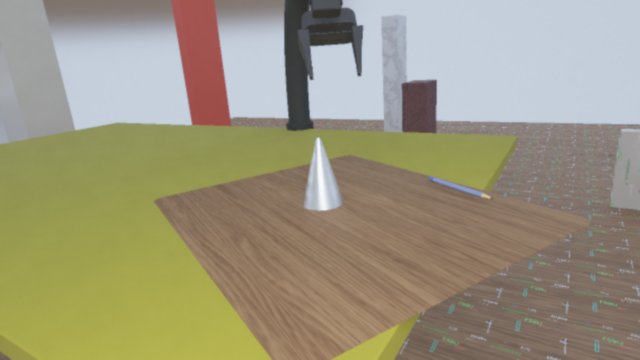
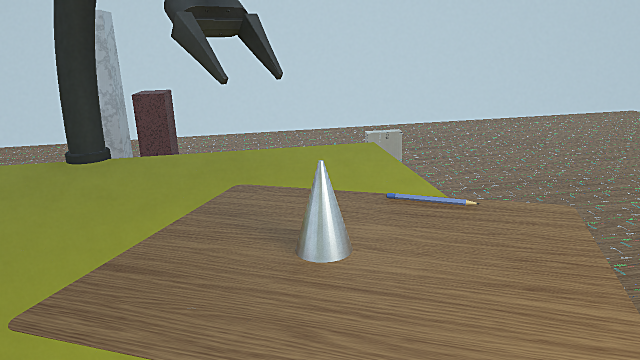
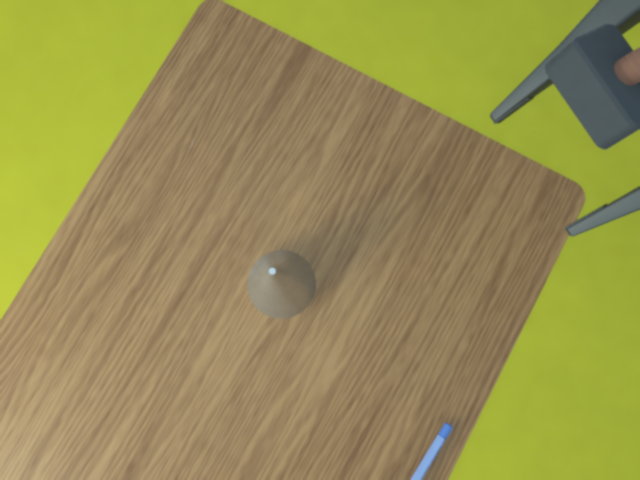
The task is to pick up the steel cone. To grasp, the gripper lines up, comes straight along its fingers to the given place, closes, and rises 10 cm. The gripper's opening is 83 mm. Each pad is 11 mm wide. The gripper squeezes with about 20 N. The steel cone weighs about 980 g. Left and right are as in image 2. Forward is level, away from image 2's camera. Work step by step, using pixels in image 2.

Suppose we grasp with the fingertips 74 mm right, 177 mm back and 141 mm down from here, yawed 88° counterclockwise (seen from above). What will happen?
Open fingertips: (286, 210) and (334, 230)
Their height above the table: 41 mm
Way in: clear.
The fingers overlap it by 5 mm from their tips.
They meet a corner or a slope.
That's too steep for friction to hold.
Answer: It slips out as the fingers close.
